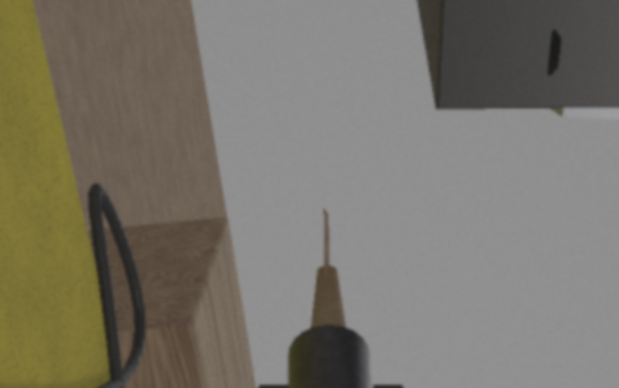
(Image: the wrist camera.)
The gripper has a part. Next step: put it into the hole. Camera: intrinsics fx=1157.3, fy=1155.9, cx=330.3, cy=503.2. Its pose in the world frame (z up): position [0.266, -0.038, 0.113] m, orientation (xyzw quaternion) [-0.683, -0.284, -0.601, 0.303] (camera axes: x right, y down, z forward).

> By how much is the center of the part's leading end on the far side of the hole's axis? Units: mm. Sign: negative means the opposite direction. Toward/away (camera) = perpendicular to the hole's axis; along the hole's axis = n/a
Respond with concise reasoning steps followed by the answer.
Leading end at (326,224), hole at (554,53)
Gap along the axis ≈ 3.0 mm
Pushed straight in, it lands at (326,213)
Its miss has a component of 111.1 px further from the camera
Scale that way ≈ 7.66 px/mm
Offset = 111.1 / 7.66 = 14.5 mm
Final answer: 14.5
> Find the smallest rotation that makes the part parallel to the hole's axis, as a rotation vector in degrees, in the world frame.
[1, 0, -1]
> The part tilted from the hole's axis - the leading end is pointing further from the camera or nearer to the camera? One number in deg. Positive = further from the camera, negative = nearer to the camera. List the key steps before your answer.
Leading end at (326,224)
30 mm back along its center line: (328,359)
If it were straight, that would be at (325,354)
The difference has a component of 6.1 px further from the camera
At about 7.78 px/mm, that's 6.1 / 7.78 = 0.8 mm
Its tail end leans asin(0.8 / 30) = 2° that way, so its leading end points nearer to the camera
Final answer: -2
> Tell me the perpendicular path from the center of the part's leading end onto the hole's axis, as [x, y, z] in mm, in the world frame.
[-17.4, 0.7, 29.4]
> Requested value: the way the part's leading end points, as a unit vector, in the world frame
[-0.03, 1.00, -0.03]
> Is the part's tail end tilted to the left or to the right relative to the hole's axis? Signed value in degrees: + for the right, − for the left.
0
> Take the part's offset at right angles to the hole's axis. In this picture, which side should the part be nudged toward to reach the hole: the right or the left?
It should be nudged toward the right.
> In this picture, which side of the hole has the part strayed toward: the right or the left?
It has strayed toward the left.
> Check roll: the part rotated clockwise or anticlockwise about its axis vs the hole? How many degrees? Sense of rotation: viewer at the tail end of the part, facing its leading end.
1 degree clockwise
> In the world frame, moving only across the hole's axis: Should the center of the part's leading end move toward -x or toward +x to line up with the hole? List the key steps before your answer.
Move to the right ≈ 30.9 mm, along [-0.10, 0.02, 1.00]
Move further from the camera ≈ -14.5 mm, along [1.00, 0.00, 0.10]
x: 30.9 × -0.1 + -14.5 × 1.0 = -17.6 mm
Final answer: -x
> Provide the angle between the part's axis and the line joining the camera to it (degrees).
29
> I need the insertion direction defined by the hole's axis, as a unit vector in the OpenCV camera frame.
[0.00, -0.65, 0.76]
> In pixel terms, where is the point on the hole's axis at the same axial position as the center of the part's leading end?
(558,62)
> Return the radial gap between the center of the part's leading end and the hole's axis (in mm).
34.1
